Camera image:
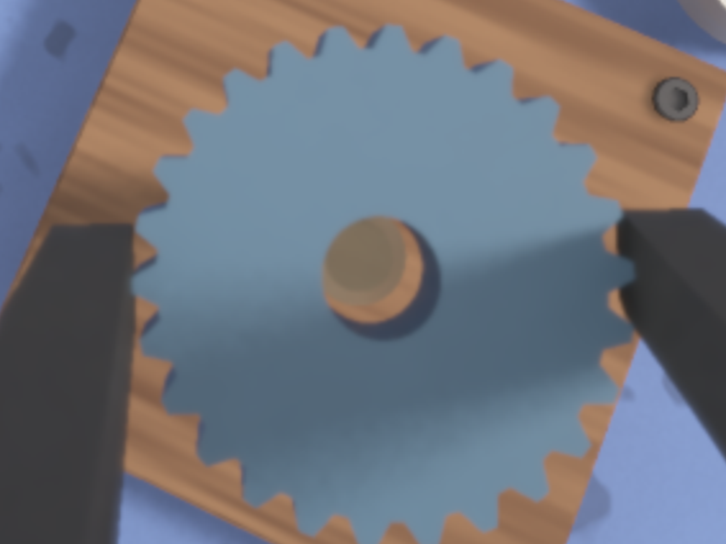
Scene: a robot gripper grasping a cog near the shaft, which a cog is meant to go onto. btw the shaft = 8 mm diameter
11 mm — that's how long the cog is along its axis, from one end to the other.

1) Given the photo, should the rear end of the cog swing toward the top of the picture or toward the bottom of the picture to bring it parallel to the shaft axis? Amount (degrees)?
0°
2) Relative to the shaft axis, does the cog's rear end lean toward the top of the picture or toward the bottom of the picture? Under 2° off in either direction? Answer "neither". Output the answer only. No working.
neither
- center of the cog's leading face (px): (366, 264)
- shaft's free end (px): (358, 255)
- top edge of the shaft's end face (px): (357, 219)
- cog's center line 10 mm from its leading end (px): (379, 276)
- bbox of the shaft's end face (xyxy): [323, 219, 393, 291]
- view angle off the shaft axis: 6°
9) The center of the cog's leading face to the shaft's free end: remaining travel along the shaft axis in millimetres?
Can't tell exactly when looking along the axis: probably 0 to 13 mm. A side view would help.
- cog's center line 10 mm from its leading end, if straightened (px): (379, 276)
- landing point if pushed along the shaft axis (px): (359, 257)
